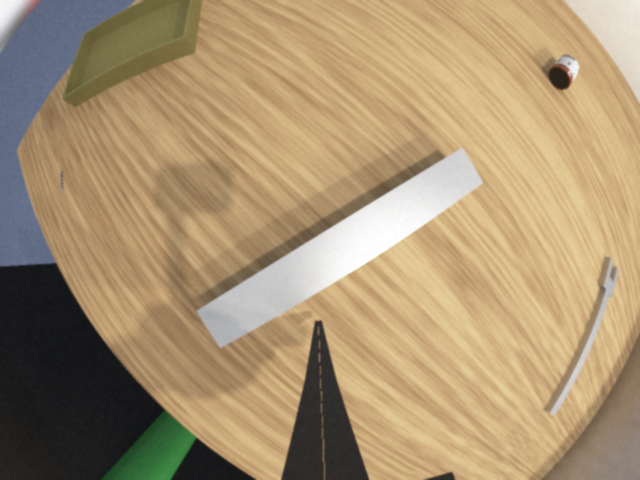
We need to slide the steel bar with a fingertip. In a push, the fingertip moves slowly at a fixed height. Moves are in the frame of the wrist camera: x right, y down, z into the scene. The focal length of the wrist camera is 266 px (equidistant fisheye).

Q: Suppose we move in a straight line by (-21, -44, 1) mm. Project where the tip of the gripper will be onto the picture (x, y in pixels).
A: (287, 259)

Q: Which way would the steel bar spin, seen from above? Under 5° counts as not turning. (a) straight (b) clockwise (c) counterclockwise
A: b

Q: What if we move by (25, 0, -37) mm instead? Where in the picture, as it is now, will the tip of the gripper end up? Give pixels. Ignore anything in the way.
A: (363, 341)

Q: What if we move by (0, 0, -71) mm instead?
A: (317, 370)

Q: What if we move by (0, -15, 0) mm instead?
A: (318, 301)

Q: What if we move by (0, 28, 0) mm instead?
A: (318, 358)

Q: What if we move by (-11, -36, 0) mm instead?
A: (302, 271)
